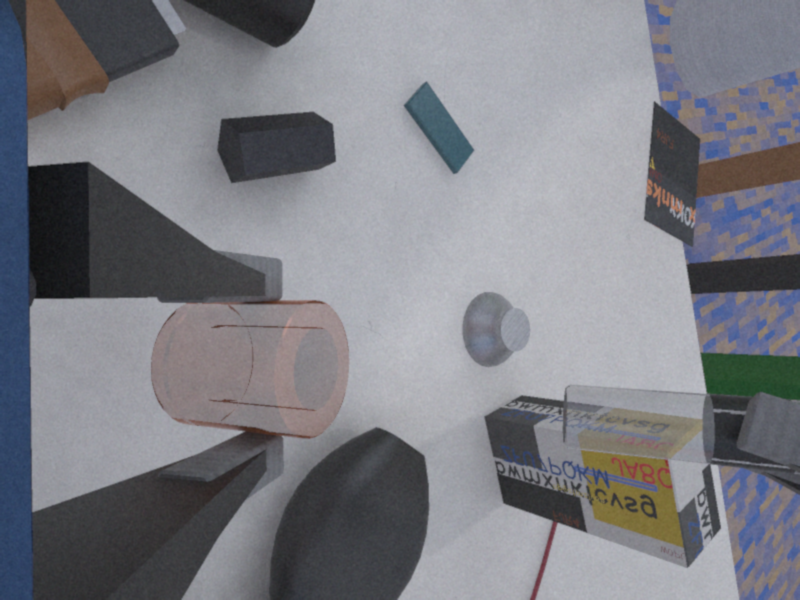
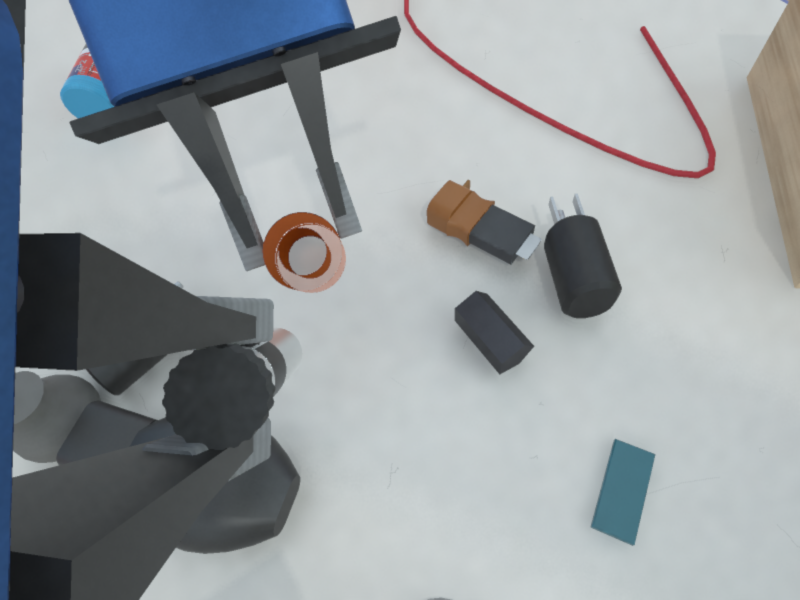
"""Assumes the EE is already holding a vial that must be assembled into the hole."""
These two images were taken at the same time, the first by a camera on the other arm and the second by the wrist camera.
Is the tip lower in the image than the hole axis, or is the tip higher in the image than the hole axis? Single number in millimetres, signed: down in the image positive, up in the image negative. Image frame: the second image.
34.4

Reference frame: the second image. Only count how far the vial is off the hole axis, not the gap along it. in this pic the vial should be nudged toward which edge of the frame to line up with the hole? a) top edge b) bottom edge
a

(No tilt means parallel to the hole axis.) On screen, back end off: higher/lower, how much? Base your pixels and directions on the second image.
Lower, 3°

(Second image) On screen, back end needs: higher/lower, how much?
Higher, 3°
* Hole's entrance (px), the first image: (317, 368)
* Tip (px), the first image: (564, 415)
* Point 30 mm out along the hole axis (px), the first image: (448, 376)
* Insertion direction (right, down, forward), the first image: [-0.92, 0.00, 0.39]
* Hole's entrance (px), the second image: (302, 251)
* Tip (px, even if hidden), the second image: (276, 353)
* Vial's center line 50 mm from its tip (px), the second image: (231, 386)
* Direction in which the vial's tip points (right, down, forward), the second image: [-0.05, -0.03, 1.00]
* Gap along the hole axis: 48.4 mm
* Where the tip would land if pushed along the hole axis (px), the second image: (298, 342)
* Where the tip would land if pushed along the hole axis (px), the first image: (380, 400)
